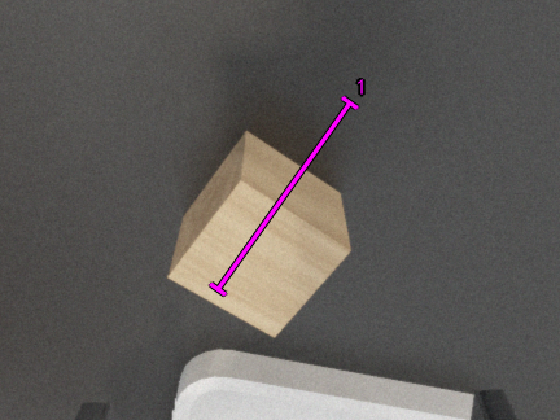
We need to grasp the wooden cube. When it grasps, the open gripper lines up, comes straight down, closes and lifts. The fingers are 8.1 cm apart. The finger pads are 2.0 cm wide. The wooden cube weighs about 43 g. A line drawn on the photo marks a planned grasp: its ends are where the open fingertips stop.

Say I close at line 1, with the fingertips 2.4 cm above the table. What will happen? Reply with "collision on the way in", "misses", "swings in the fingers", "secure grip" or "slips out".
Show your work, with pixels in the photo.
Open fingertips: (218, 289) and (349, 102)
Way in: clear.
The fingers overlap it by 1.8 cm from their tips.
Width at the pads: 4.0 cm
Once gripped, the pads press on it head-on.
Weight: about 43 g
Center of mass: (260, 232), 0.1 cm horizontally from the middle of where it's gripped
The pads can hold that.
Answer: secure grip
